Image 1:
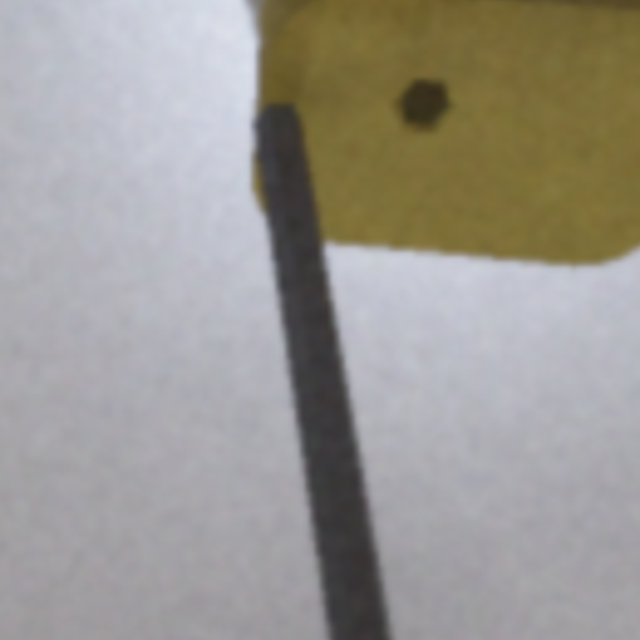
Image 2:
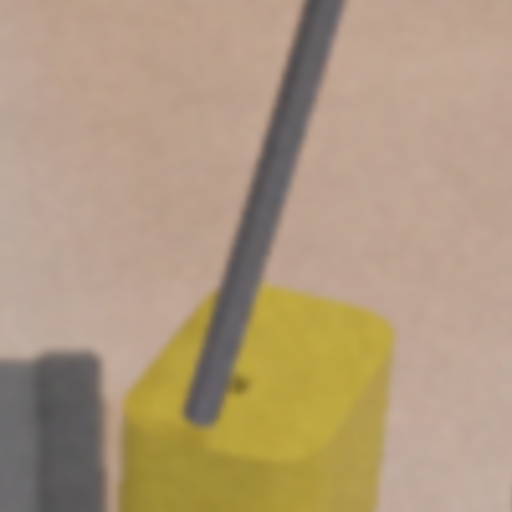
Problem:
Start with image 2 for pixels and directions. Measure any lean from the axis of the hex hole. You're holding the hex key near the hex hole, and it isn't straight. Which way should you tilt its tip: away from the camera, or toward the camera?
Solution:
away
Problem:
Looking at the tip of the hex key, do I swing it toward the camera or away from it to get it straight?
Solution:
Away
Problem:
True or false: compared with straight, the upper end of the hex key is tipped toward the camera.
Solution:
False
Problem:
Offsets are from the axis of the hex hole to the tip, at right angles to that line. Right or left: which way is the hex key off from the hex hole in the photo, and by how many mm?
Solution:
Left, 2.7 mm
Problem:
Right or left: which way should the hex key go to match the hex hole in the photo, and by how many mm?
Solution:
Right, 2.7 mm
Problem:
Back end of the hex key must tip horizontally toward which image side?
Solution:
Left
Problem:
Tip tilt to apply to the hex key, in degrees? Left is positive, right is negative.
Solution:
-12°
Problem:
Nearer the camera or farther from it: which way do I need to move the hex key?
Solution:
Farther from it.
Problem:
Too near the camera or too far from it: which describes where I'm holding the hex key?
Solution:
Too near the camera.
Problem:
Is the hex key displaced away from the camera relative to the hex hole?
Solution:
No
